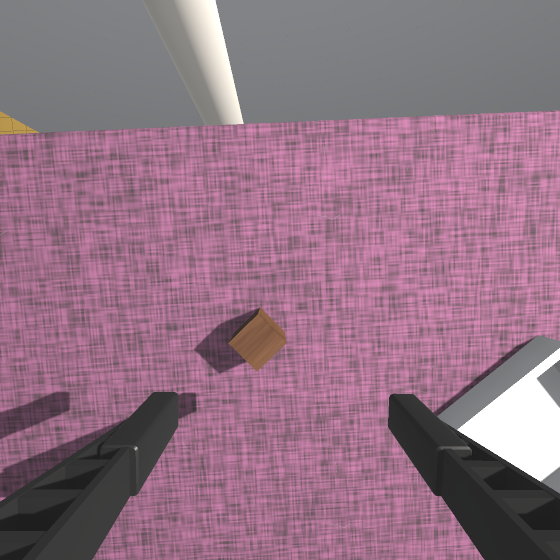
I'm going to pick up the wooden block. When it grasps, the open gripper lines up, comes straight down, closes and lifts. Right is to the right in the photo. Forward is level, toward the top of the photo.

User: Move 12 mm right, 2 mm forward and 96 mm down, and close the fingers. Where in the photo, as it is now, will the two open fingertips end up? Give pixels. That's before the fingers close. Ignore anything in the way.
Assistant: [241, 336] and [350, 337]

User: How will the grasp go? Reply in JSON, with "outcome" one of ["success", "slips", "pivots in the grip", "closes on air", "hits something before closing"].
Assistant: {"outcome": "hits something before closing"}
